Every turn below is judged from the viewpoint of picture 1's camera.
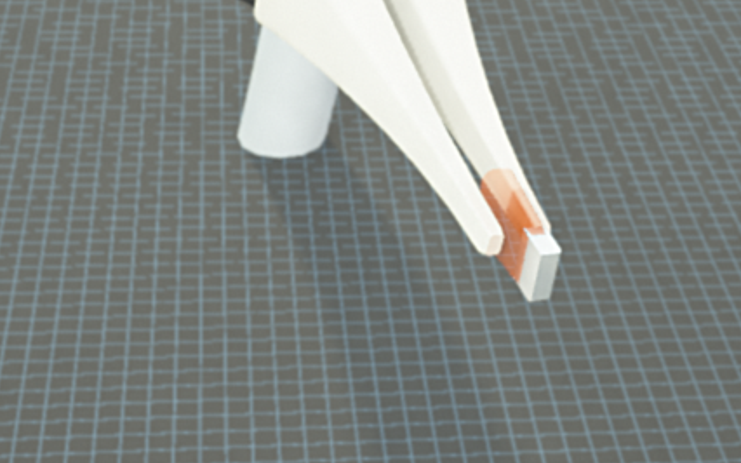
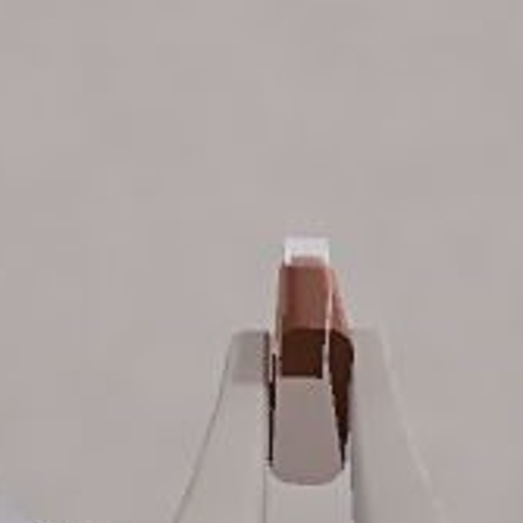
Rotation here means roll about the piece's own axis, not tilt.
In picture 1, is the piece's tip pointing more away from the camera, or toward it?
Toward
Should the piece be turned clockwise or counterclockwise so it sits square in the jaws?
Clockwise
